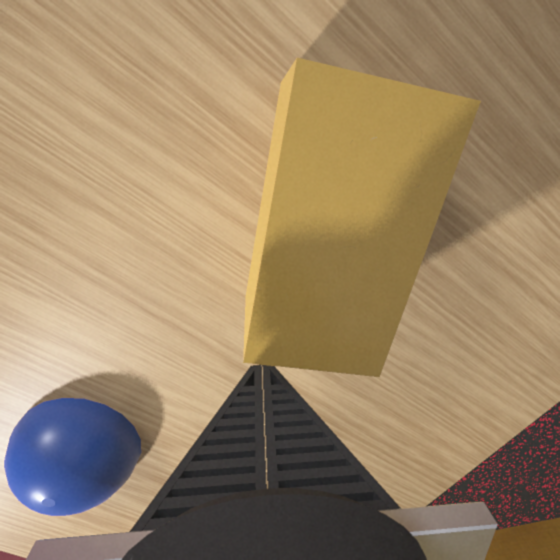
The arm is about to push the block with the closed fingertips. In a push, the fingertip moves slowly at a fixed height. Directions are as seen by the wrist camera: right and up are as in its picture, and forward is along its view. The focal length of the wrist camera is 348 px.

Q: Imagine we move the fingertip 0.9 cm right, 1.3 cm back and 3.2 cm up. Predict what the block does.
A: It slides along with almost no turn.

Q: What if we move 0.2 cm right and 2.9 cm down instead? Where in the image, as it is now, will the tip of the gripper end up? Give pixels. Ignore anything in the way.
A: [267, 455]

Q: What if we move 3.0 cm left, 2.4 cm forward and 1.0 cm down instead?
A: [200, 388]

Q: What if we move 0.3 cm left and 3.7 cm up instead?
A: [256, 289]
